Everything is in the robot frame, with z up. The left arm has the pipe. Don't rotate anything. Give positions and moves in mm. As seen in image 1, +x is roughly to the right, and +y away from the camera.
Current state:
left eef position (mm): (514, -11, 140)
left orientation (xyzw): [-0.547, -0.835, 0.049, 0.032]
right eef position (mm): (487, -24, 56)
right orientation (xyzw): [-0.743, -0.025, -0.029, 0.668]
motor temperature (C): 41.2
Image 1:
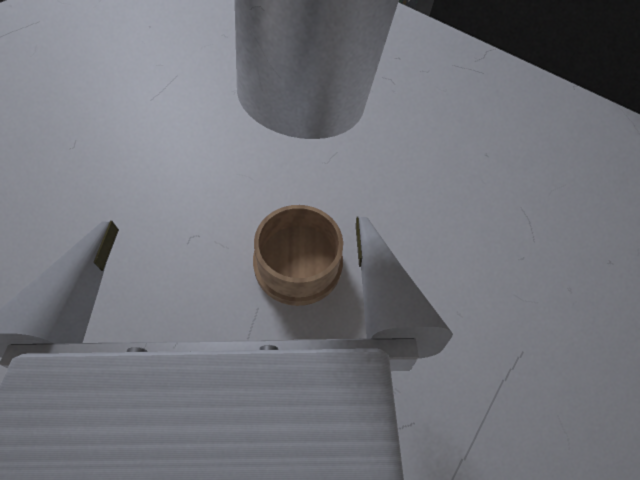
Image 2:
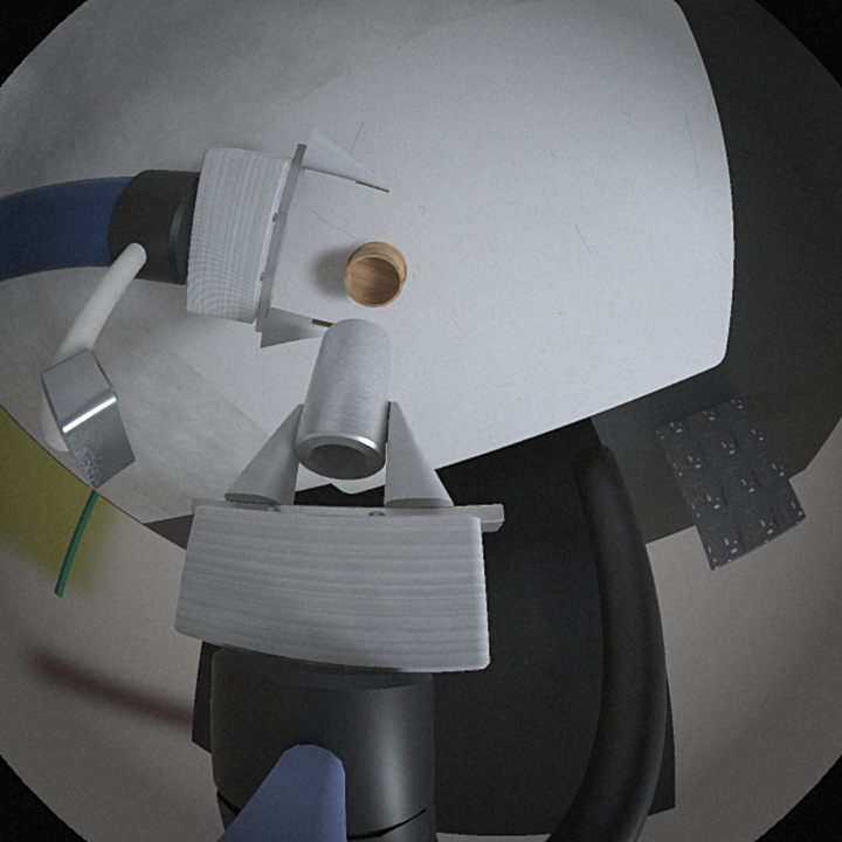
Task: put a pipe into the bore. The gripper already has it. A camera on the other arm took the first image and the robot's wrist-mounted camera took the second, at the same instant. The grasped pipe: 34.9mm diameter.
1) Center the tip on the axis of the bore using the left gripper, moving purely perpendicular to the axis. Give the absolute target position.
(514, -11, 140)
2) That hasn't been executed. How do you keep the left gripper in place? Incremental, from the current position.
(0, 0, 0)
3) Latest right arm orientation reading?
[-0.743, -0.025, -0.029, 0.668]
